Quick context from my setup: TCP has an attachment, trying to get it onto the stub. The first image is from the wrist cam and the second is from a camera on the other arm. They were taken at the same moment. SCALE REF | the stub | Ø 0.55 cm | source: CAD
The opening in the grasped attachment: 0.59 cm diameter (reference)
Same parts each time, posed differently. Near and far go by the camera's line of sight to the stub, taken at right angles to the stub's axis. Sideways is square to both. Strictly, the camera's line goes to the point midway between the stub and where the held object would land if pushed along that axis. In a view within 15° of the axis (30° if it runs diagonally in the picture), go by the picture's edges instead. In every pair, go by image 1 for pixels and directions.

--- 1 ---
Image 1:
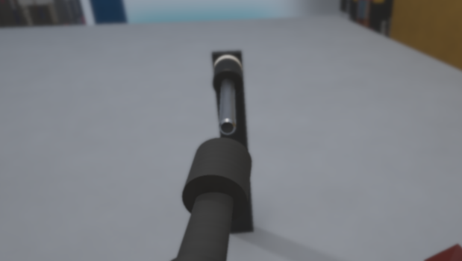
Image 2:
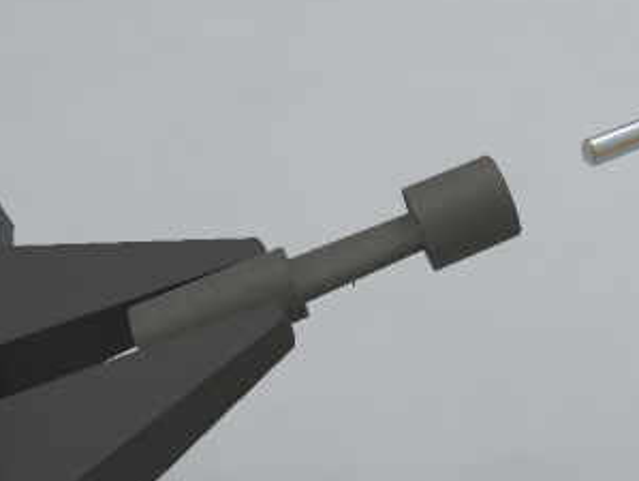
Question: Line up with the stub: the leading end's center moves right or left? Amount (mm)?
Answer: 1 mm right

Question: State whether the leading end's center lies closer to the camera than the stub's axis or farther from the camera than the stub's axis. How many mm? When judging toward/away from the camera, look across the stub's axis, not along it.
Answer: 3 mm farther

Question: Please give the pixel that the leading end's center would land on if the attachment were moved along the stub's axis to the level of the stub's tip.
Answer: (224, 135)

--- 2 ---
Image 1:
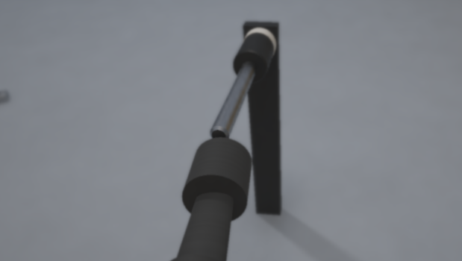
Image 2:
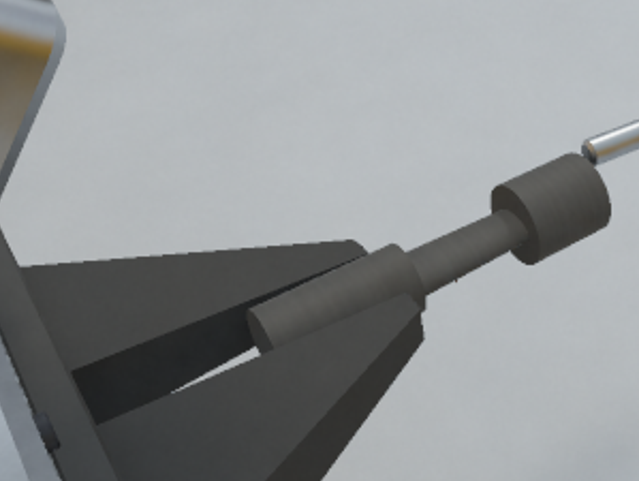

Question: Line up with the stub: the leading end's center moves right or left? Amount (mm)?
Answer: 4 mm left

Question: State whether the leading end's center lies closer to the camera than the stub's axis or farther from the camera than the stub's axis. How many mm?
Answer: 7 mm farther

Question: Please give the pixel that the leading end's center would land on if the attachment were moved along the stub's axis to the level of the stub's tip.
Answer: (224, 158)

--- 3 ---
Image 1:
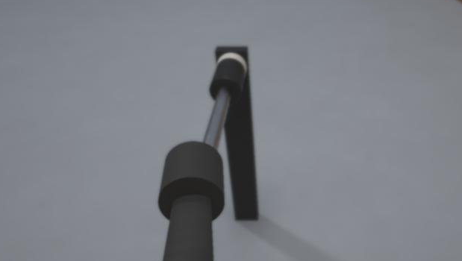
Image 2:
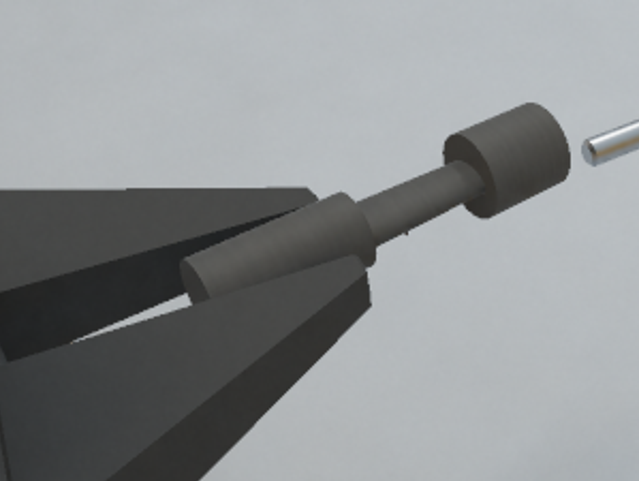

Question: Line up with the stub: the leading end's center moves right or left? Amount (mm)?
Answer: 3 mm right

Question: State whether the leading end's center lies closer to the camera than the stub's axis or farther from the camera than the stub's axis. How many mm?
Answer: 5 mm closer

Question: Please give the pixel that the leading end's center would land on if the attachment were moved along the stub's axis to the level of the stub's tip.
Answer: (199, 147)

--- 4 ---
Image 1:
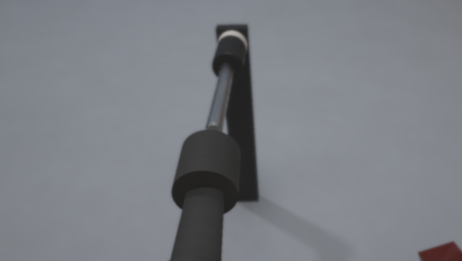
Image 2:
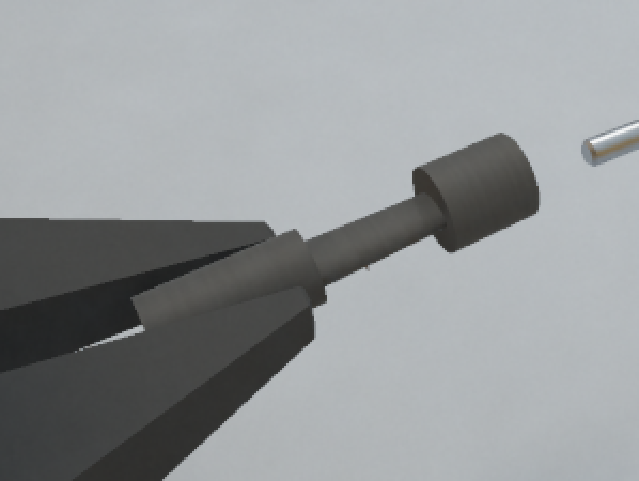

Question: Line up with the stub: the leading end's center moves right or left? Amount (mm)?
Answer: 1 mm left

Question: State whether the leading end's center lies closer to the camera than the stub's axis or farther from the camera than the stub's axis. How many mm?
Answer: 3 mm closer

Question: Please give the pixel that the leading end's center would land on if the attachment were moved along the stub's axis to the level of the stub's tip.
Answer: (217, 122)

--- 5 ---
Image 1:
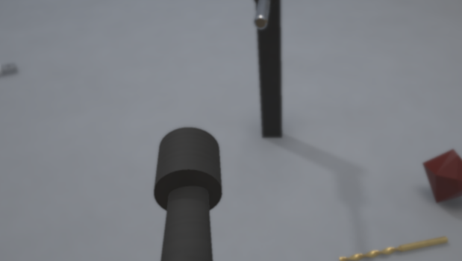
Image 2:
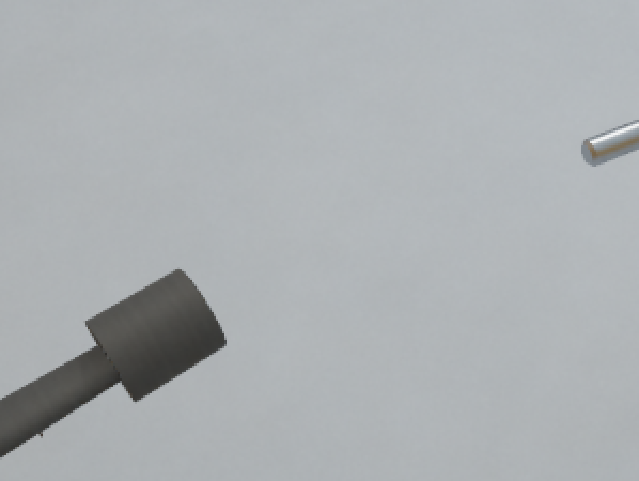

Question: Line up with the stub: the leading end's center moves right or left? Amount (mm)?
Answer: 11 mm right

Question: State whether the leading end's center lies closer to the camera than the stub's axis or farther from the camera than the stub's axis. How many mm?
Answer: 18 mm farther

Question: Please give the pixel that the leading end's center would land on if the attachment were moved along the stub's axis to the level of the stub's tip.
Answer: (223, 56)
